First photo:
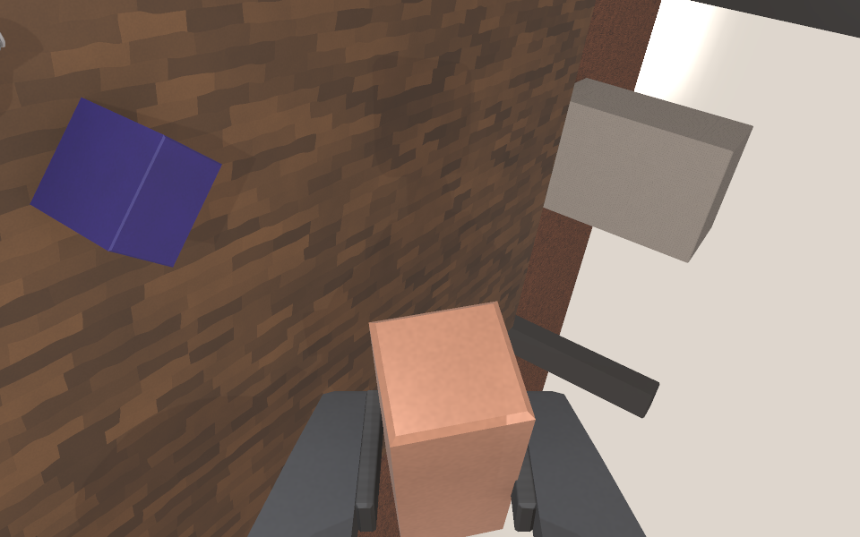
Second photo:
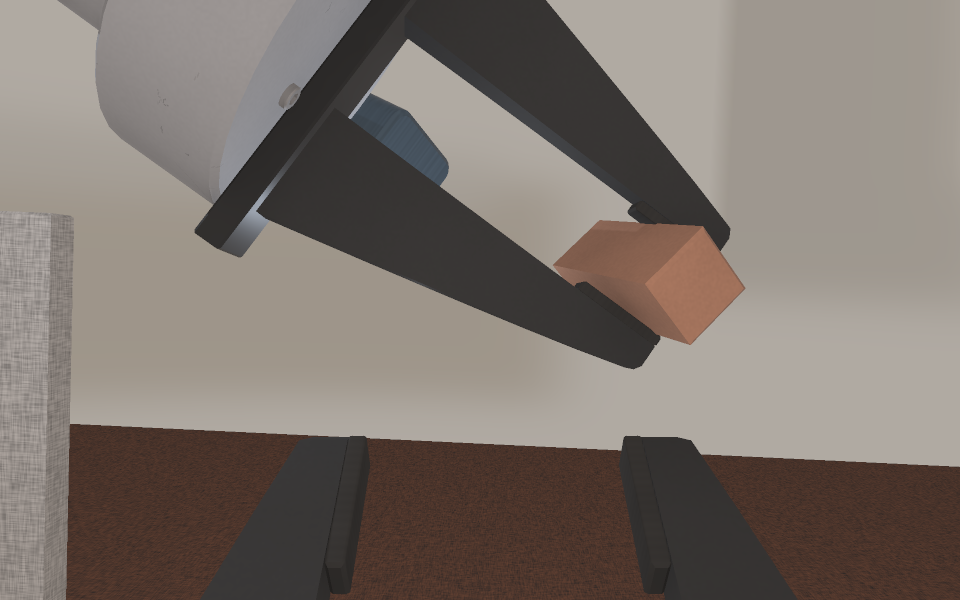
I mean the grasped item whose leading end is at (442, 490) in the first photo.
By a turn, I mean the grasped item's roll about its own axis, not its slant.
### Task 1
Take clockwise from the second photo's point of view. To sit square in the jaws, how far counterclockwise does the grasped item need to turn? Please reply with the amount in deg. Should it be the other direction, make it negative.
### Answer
11

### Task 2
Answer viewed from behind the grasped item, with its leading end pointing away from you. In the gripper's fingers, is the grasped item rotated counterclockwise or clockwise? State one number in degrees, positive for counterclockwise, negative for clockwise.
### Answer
11
